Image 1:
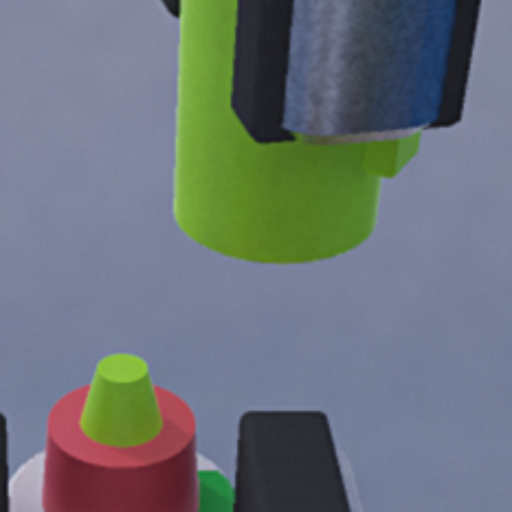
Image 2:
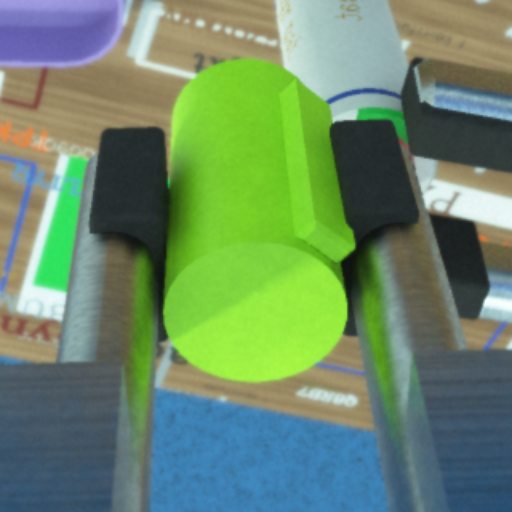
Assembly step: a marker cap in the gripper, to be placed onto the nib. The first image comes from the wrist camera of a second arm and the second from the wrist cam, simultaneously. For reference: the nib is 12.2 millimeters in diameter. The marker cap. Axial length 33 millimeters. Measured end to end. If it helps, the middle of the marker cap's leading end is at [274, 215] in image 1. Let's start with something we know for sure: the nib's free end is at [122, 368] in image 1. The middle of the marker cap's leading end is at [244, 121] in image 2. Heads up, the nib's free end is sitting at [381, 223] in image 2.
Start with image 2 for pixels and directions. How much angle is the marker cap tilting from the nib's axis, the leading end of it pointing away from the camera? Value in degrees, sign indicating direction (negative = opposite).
0.0
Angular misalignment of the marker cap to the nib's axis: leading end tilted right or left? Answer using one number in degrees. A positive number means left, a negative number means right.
-0.4
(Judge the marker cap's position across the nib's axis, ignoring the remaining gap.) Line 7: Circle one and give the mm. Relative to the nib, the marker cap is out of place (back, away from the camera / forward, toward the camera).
Forward, toward the camera, 18.8 mm
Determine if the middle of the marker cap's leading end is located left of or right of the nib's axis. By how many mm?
14.0 mm left
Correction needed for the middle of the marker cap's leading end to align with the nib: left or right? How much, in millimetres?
14.0 mm right
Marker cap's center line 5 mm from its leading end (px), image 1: [278, 159]
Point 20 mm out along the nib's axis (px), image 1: [126, 107]
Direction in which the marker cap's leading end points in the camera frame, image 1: [0.00, 0.78, 0.63]
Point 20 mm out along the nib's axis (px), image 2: [406, 333]
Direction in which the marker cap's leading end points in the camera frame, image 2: [0.00, -0.56, 0.83]
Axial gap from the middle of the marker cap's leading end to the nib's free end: 1.7 mm
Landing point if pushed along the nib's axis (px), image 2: [244, 113]
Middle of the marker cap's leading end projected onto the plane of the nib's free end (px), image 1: [272, 233]
